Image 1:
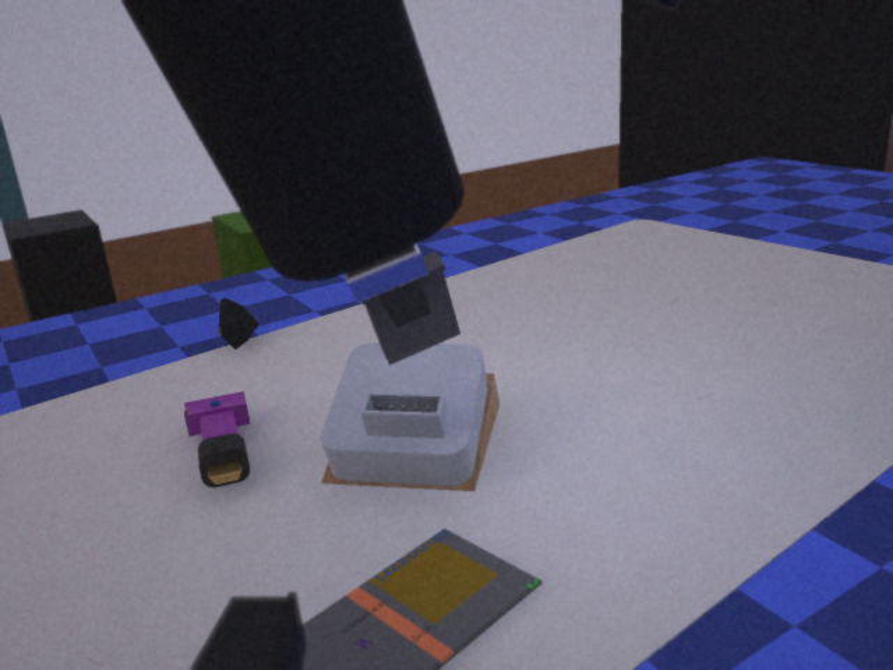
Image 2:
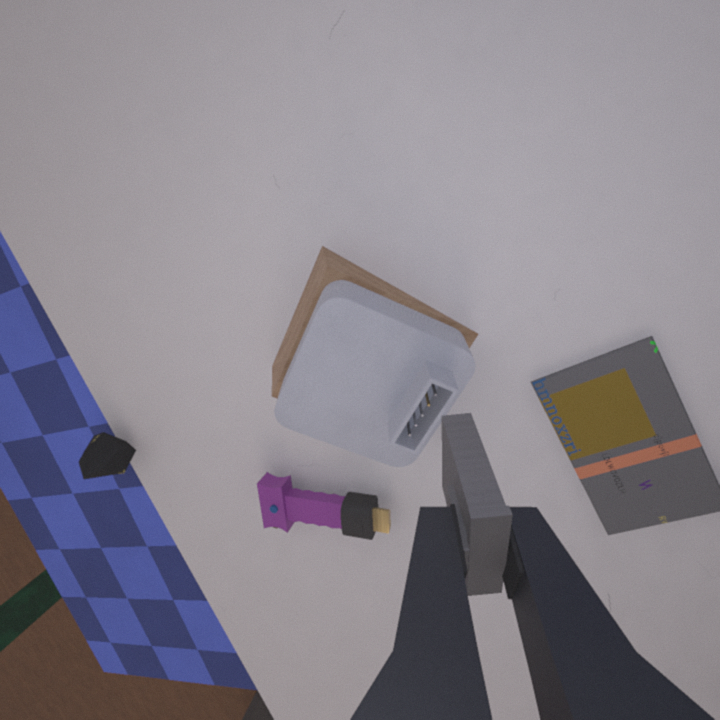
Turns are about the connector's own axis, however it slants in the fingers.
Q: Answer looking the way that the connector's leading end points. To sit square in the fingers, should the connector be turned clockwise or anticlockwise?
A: Clockwise
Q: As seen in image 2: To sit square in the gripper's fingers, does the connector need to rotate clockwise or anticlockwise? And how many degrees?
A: 6 deg clockwise
